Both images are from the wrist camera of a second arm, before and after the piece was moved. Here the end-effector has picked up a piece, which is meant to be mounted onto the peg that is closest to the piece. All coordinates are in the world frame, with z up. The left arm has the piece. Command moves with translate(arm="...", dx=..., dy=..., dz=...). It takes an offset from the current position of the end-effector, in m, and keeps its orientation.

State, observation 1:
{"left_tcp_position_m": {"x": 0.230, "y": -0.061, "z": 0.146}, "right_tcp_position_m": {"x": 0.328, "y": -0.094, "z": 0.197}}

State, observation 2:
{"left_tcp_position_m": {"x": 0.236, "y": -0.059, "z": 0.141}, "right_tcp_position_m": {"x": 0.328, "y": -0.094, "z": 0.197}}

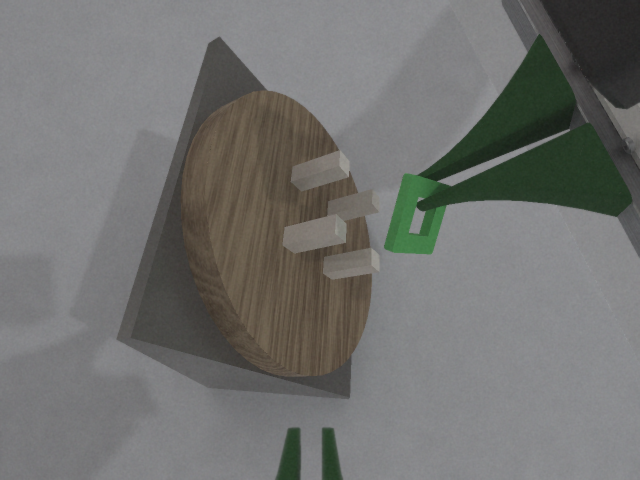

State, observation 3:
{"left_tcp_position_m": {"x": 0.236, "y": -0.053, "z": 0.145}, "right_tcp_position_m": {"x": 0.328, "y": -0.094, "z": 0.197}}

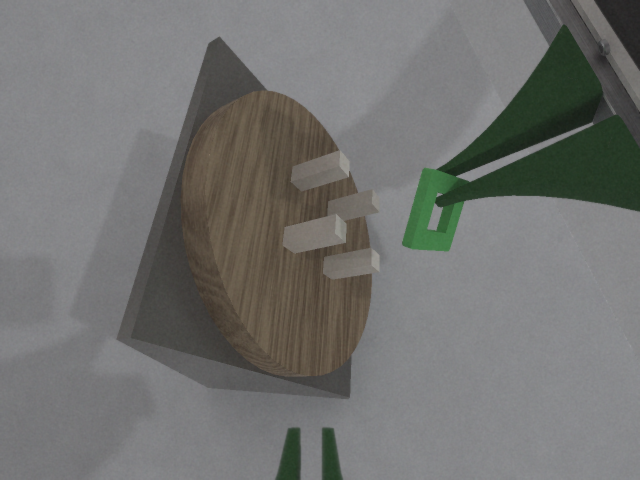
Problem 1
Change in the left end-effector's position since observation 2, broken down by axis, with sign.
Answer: {"x": 0.000, "y": 0.006, "z": 0.004}
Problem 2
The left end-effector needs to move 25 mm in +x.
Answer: translate(arm="left", dx=0.025, dy=0.000, dz=0.000)
